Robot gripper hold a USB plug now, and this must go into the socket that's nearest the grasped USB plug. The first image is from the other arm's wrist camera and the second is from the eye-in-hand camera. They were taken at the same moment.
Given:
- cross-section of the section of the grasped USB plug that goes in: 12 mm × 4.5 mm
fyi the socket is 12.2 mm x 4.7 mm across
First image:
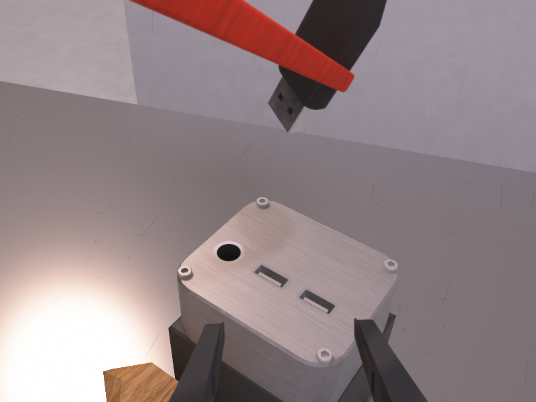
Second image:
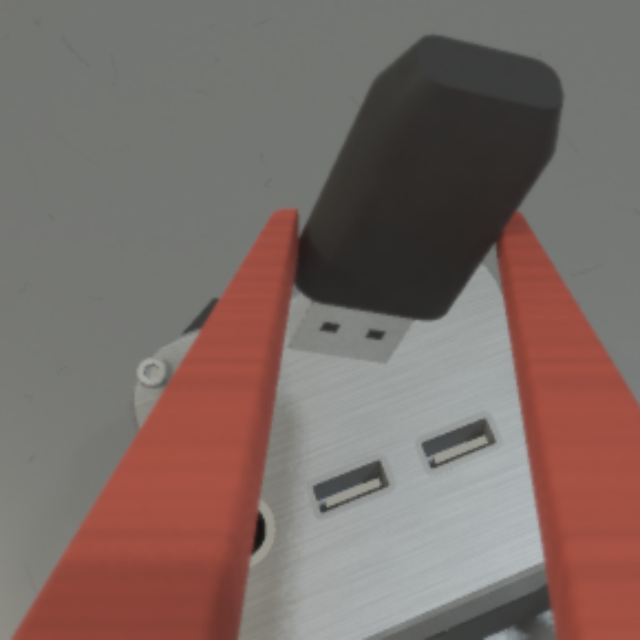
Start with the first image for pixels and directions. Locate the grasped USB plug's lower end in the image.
(283, 117)
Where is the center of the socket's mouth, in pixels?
(271, 276)
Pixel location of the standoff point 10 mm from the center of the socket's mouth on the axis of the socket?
(272, 257)
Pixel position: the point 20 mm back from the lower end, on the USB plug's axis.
(314, 64)
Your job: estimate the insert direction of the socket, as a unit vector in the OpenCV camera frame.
[-0.03, 0.75, 0.66]
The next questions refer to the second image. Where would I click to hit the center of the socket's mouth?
(350, 486)
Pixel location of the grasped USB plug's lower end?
(337, 340)
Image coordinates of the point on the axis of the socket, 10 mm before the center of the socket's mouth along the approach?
(349, 471)
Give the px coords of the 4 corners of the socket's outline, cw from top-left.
(311, 486), (380, 459), (390, 485), (321, 513)
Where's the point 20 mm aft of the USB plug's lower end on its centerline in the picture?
(395, 238)
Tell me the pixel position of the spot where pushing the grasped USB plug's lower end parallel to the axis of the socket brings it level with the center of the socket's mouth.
(349, 479)
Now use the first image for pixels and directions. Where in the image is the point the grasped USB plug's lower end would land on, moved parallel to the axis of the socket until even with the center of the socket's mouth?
(273, 274)
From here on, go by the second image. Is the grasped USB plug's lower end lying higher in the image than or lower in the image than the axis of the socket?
Higher
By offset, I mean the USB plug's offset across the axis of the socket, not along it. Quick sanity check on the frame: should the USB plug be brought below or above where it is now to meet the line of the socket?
Below
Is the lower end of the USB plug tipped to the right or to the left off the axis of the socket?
Left
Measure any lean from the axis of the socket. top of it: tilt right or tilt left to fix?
left
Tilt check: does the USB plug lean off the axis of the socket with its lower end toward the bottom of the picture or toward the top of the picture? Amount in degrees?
12.5 degrees down
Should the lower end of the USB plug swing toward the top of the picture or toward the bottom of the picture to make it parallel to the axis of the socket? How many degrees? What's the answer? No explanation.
12.5 degrees up
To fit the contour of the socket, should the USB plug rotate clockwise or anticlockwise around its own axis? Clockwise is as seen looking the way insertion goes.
Anticlockwise
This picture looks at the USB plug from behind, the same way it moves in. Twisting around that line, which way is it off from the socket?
Clockwise.
